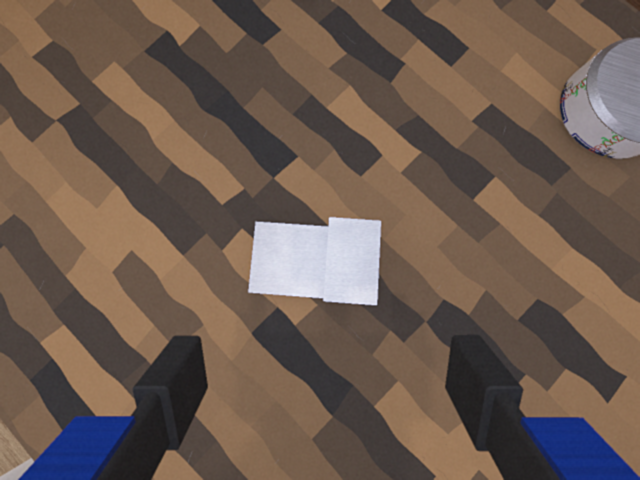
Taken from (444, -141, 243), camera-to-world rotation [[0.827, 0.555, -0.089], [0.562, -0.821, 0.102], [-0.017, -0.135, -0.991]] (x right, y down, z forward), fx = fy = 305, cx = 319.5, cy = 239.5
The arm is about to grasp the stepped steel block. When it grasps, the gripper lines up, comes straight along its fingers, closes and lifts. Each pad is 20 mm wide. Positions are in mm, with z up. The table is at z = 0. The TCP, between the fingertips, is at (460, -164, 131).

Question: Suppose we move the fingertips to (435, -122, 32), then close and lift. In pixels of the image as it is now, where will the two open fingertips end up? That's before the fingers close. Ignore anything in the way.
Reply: (268, 251) and (390, 250)

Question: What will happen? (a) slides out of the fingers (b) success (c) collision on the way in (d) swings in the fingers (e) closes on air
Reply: b

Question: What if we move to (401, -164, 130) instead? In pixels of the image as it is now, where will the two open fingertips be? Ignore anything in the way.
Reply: (81, 269) and (309, 268)

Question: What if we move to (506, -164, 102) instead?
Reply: (314, 407) and (512, 407)

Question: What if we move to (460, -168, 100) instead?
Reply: (226, 352) and (415, 351)

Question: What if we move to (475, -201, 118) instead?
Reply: (192, 460) and (417, 461)

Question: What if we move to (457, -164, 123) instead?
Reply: (208, 352) and (432, 351)

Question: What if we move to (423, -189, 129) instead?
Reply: (85, 361) and (320, 361)

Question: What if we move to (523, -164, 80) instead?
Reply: (345, 409) and (516, 410)
